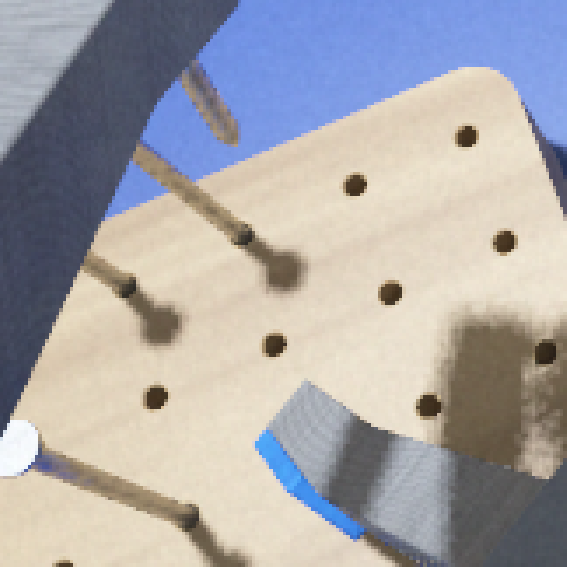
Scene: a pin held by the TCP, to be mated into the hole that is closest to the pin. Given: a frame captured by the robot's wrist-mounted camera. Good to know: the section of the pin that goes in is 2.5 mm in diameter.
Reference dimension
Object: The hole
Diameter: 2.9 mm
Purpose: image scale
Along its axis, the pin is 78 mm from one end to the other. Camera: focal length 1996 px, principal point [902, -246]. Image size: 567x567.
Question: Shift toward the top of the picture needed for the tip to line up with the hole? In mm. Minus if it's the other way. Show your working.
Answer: Tip at [236, 145], hole at [390, 292]
Gap along the axis ≈ 61.6 mm
Pushed straight in, it lands at [391, 288]
Its miss has a component of 4.0 px toward the top of the picture
Scale that way ≈ 7.86 px/mm
Offset = 4.0 / 7.86 = 0.5 mm
Final answer: -0.5
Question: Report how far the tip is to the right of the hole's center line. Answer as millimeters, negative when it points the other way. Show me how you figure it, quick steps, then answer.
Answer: Tip at [236, 145], hole at [390, 292]
Gap along the axis ≈ 61.6 mm
Pushed straight in, it lands at [391, 288]
Its miss has a component of 0.2 px to the right
Scale that way ≈ 7.69 px/mm
Offset = 0.2 / 7.69 = 0.0 mm
Final answer: 0.0
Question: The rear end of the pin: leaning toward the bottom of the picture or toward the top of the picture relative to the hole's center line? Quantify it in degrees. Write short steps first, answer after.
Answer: Tip at [236, 145]
10 mm back along its center line: [210, 105]
If it were straight, that would be at [203, 114]
The difference has a component of 10.1 px toward the top of the picture
At about 10.02 px/mm, that's 10.1 / 10.02 = 1.0 mm
Its rear end leans asin(1.0 / 10) = 6° that way, so its tip points toward the bottom of the picture
Final answer: 6 deg up
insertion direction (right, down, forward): [0.03, 0.47, 0.88]
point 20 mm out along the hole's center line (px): [348, 253]
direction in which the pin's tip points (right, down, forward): [-0.02, 0.56, 0.83]
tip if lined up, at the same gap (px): [235, 150]
